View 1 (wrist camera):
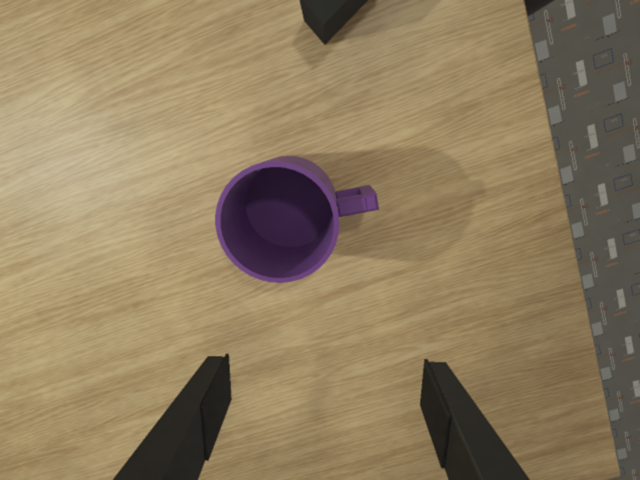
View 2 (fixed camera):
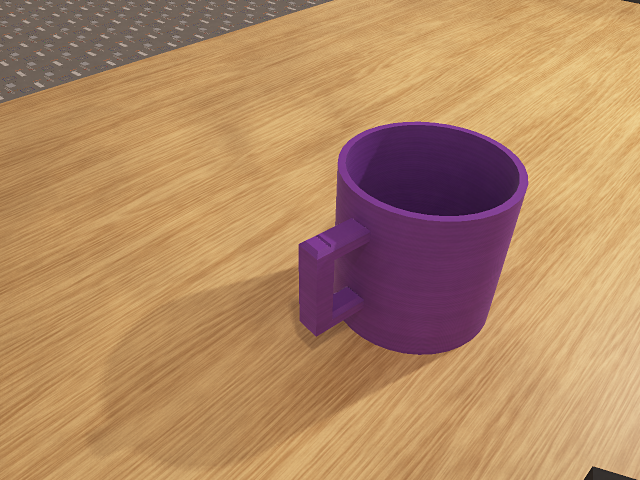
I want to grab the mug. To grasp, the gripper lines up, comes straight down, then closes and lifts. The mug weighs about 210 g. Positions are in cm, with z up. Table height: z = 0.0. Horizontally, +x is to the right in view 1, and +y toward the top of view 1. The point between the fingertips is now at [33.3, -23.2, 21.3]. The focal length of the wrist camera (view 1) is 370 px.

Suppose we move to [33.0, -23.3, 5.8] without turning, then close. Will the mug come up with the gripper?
Yes

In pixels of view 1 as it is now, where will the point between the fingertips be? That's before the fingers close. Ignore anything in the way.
[324, 246]

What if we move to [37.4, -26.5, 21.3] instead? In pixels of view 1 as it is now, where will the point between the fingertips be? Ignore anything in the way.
[445, 464]

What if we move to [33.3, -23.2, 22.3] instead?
[325, 402]

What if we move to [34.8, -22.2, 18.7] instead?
[366, 315]

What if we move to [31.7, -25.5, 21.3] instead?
[278, 438]

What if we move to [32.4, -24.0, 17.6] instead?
[304, 341]

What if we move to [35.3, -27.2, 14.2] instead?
[365, 361]

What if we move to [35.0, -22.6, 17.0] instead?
[366, 304]

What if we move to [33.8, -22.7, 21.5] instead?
[342, 370]
